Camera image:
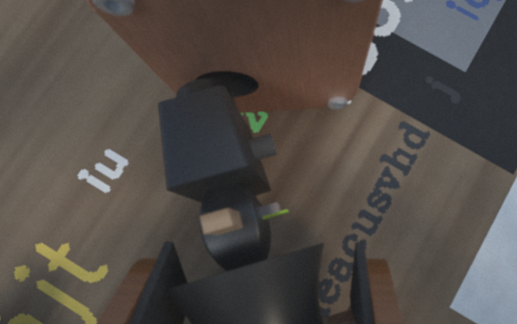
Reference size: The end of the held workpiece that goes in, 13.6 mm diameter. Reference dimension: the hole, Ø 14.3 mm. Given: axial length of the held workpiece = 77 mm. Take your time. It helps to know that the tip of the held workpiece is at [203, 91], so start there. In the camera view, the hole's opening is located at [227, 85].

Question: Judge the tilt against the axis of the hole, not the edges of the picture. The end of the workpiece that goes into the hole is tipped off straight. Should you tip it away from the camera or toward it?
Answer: toward
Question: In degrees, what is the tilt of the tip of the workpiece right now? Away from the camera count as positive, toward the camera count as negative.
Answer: +4°
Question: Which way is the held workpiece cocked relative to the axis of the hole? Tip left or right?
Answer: left
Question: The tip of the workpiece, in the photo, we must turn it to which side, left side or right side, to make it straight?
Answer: right
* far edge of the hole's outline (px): [226, 96]
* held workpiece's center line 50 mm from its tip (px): [254, 291]
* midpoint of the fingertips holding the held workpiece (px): [268, 269]
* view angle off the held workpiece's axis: 63°
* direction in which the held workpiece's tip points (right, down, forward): [-0.28, -0.95, 0.15]
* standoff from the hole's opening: 1.5 mm
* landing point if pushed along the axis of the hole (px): [203, 85]
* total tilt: 12°
